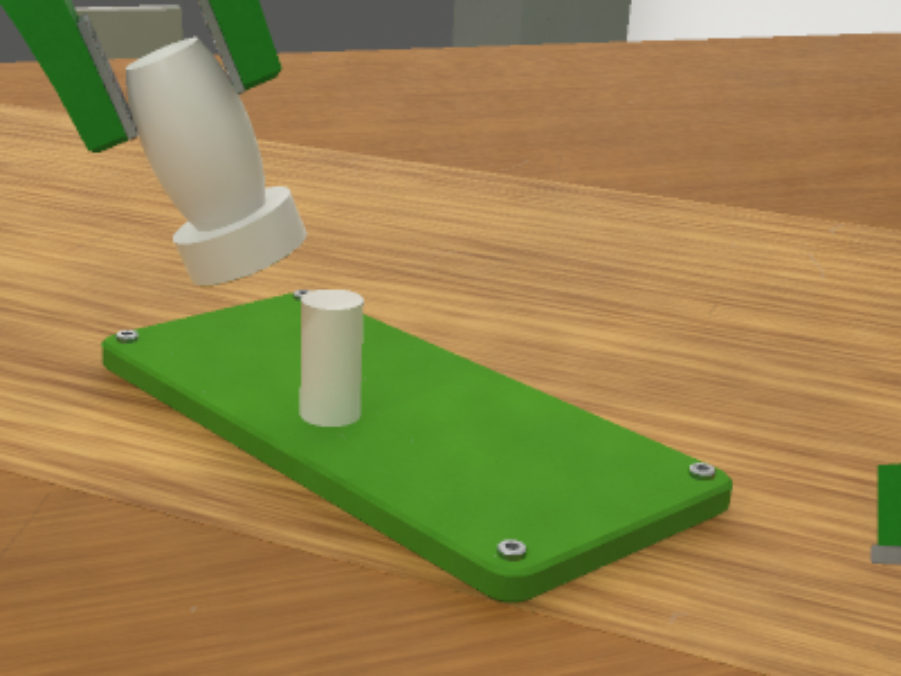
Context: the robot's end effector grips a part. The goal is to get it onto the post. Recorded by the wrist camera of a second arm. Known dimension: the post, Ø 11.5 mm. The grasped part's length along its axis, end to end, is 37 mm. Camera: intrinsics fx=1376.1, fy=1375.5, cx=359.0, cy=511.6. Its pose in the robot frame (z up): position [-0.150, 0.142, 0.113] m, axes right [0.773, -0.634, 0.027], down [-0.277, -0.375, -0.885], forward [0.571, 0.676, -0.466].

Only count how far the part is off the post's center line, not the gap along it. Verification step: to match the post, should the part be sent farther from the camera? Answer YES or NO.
YES

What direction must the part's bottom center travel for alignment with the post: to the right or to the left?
Right

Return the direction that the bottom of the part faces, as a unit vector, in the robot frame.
[0.30, -0.23, -0.93]

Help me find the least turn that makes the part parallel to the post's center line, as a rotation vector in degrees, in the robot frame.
[13, 18, 0]

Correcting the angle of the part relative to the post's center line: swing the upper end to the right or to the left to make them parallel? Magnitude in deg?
Right, 22.2 deg

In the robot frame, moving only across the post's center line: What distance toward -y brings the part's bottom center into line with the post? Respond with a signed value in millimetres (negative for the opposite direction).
5.1

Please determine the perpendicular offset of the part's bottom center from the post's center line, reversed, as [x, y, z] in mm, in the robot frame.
[14.9, -5.1, 0.0]
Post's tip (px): (332,299)
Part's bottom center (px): (249,257)
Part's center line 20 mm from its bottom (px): (203,151)
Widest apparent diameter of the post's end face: 62 px
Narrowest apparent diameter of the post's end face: 20 px
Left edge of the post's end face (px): (301,298)
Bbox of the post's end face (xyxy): [301, 289, 363, 309]
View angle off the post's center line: 71.0 deg
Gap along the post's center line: 9.2 mm
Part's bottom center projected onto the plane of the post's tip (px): (250,307)
